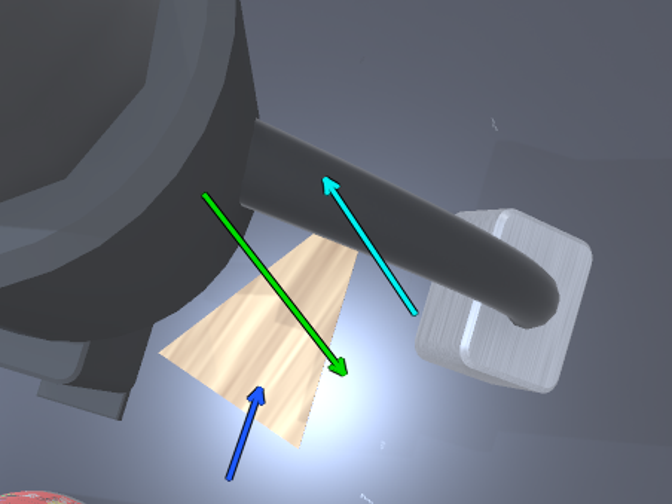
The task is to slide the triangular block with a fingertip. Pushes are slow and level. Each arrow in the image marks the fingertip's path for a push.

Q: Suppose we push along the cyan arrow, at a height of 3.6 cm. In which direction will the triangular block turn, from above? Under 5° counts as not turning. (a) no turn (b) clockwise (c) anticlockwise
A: c

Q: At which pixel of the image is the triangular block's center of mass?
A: (280, 333)

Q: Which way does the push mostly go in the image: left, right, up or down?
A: up
